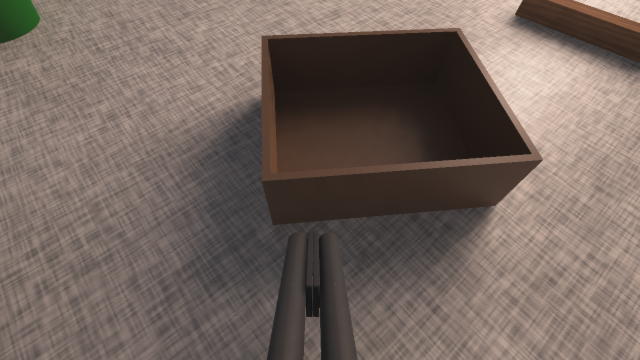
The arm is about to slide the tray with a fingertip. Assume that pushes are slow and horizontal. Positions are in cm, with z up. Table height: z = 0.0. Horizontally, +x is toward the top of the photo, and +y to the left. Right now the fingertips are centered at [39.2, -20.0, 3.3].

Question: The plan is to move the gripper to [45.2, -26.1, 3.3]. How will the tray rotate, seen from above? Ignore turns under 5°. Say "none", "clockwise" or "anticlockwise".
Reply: anticlockwise

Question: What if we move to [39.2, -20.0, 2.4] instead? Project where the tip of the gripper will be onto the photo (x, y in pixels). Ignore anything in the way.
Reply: [313, 250]
